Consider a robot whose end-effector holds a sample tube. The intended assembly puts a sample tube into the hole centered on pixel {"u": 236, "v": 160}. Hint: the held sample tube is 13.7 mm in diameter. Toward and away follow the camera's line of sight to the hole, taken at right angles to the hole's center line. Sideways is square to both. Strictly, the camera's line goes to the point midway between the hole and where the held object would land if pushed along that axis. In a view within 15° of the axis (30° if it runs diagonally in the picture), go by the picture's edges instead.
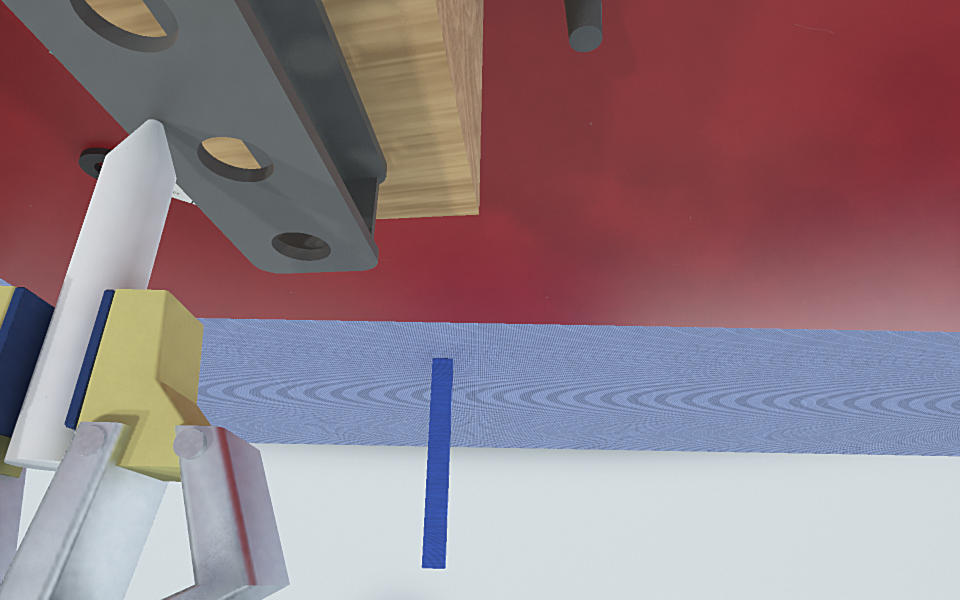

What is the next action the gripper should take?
Shift the sample tube 18.1 mm right and 5.7 mm to the far side. Then slide it straight in.
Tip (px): [155, 124]
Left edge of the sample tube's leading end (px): [146, 121]
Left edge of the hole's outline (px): [197, 148]
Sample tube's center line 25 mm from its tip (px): [125, 221]
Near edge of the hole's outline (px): [243, 140]
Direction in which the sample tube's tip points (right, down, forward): [0.02, -0.91, 0.42]
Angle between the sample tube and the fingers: 0 deg
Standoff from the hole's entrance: 1.1 mm
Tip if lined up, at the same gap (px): [235, 164]
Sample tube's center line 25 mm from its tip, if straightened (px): [125, 221]
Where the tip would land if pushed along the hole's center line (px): [156, 120]
